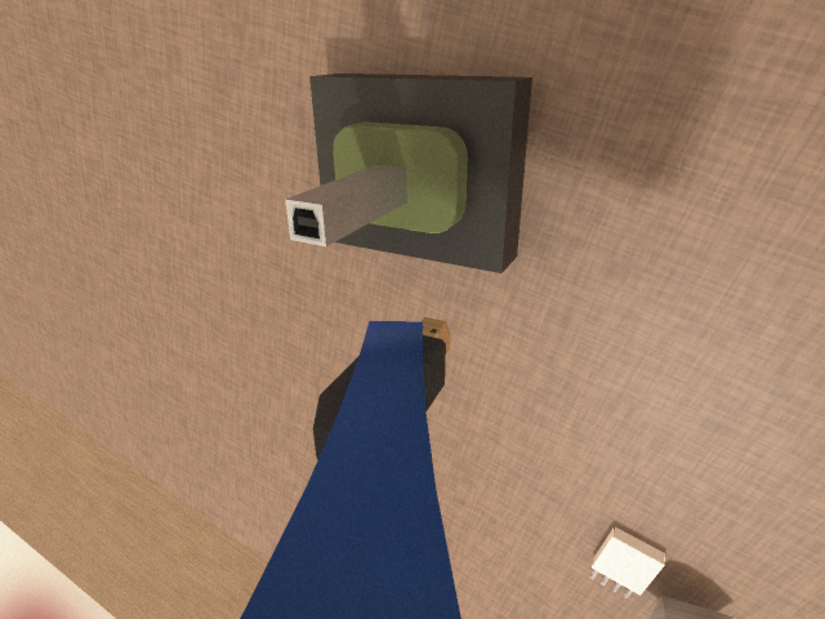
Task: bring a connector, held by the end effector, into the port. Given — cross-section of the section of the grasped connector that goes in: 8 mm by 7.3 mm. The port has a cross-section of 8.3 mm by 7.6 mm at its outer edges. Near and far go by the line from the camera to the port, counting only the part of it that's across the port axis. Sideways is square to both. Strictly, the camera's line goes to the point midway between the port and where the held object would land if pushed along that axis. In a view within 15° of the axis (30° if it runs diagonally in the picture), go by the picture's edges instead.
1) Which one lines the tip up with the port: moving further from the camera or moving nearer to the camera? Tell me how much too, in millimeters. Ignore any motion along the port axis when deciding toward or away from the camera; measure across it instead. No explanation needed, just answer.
Further, 16.3 mm
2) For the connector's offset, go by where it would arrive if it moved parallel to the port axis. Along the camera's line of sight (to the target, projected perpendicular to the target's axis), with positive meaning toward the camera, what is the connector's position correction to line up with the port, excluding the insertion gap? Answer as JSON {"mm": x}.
{"mm": -16.3}
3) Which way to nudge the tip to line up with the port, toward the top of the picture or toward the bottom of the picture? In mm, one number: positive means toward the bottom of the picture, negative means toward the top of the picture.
-41.2
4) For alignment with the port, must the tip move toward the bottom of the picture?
No
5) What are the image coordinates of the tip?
(435, 331)
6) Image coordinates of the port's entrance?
(305, 223)
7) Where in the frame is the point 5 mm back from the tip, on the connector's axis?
(427, 341)
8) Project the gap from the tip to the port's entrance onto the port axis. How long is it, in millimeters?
1.7 mm
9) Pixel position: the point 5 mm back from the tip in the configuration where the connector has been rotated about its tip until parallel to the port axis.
(426, 341)
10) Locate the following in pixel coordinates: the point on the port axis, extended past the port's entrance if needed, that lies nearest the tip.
(301, 224)
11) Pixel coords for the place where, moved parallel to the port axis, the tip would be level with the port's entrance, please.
(438, 328)
